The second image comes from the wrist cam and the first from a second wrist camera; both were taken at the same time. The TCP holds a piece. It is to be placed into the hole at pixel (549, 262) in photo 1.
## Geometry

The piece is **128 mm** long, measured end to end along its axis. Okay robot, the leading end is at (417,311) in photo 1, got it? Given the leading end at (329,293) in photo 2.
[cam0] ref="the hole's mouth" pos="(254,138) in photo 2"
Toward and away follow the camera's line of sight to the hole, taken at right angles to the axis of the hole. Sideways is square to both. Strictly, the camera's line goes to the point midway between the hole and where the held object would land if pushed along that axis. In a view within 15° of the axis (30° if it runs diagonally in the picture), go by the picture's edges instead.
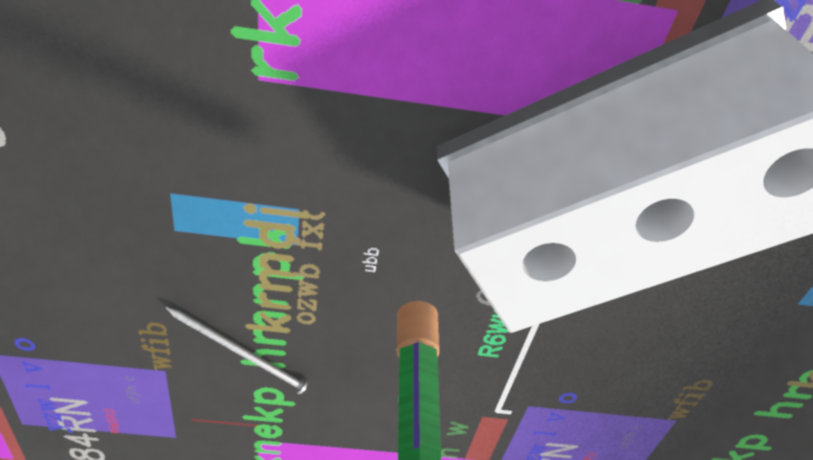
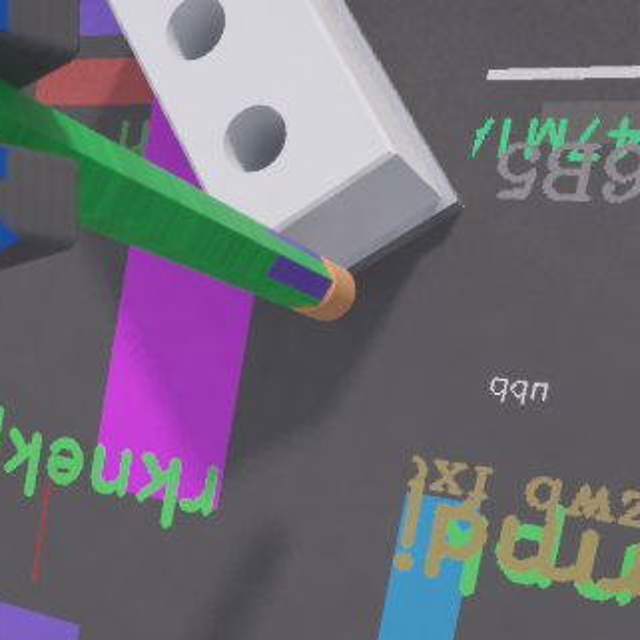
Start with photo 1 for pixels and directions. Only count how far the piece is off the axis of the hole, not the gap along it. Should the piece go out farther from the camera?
No

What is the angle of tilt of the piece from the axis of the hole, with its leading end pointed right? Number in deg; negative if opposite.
0
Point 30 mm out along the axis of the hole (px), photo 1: (576,375)
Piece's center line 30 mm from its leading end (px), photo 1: (418,425)
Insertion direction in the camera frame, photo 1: [0.01, -0.65, 0.76]
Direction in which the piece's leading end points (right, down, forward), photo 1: [0.01, -0.65, 0.76]
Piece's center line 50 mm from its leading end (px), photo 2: (211,238)
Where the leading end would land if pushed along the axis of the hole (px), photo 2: (331,294)
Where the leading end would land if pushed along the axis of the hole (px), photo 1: (417,307)
